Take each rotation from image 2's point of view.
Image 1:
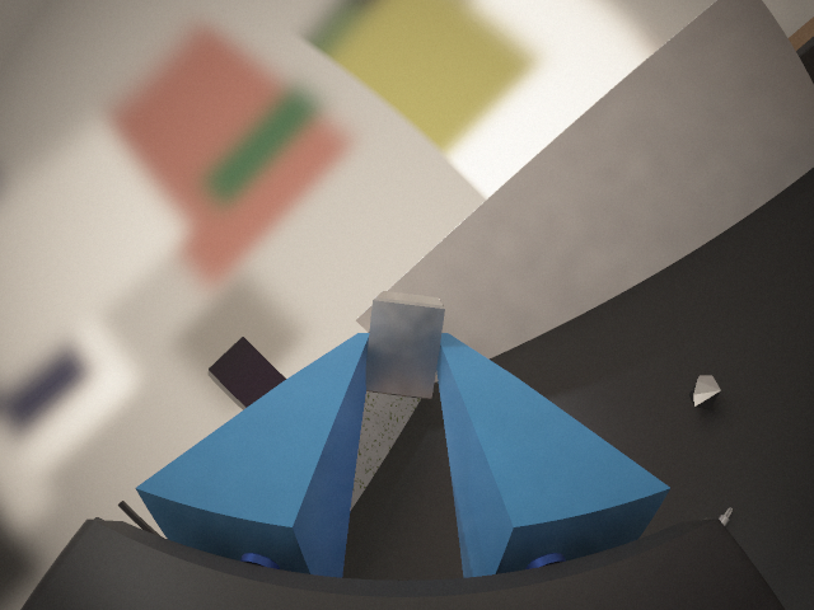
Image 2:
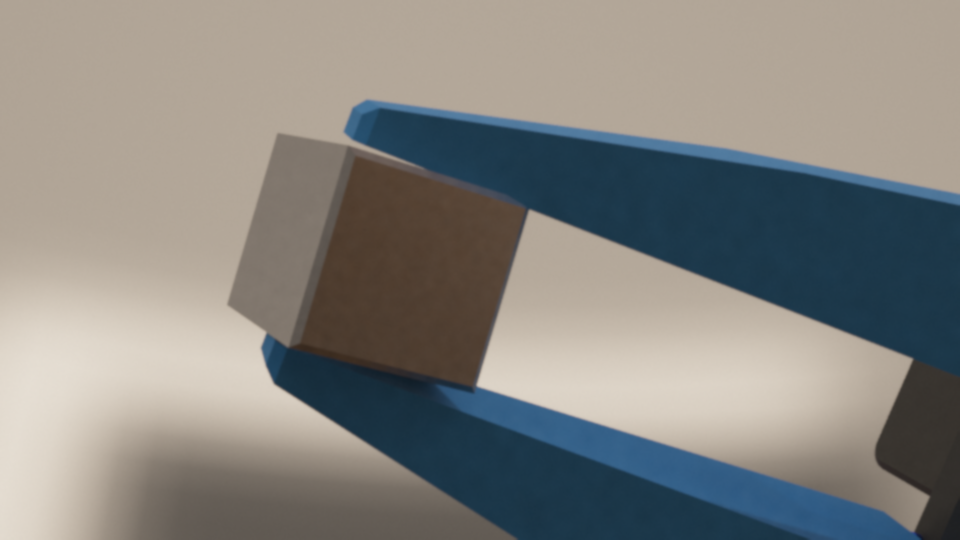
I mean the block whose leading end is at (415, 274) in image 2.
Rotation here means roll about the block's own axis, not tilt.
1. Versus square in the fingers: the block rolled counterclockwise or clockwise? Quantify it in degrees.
Counterclockwise, 3 degrees
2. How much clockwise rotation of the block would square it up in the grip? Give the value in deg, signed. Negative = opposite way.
+3
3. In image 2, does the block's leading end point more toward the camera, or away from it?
Toward
